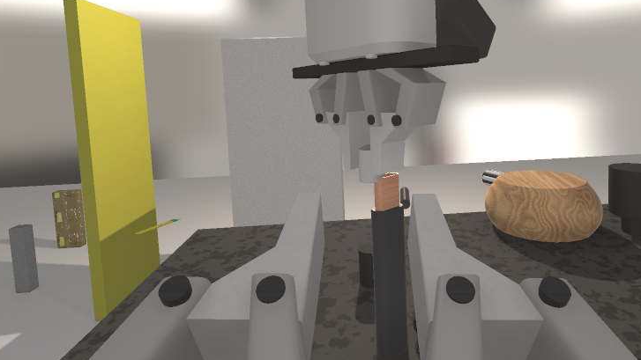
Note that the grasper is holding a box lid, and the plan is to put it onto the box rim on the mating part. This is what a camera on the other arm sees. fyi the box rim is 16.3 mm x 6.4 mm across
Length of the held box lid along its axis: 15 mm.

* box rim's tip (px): (386, 175)
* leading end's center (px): (372, 178)
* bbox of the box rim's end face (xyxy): [373, 172, 398, 178]
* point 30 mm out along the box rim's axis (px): (384, 121)
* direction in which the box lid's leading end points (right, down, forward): [0.02, 1.00, 0.10]
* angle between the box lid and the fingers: 2°
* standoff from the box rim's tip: 4 mm
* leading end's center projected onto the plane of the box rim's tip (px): (372, 186)

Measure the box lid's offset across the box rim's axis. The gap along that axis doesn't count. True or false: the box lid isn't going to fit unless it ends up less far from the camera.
False

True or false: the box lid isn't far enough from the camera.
True

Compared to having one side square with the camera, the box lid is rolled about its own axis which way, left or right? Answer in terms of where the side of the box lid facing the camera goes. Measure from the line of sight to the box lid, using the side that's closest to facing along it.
left

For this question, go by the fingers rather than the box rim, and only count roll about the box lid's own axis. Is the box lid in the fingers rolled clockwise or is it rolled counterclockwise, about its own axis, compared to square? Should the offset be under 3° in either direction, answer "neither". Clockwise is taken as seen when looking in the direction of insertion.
counterclockwise

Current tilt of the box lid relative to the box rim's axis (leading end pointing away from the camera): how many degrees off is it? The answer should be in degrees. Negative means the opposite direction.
1

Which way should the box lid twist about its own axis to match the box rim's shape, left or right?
left
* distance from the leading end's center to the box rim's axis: 26 mm
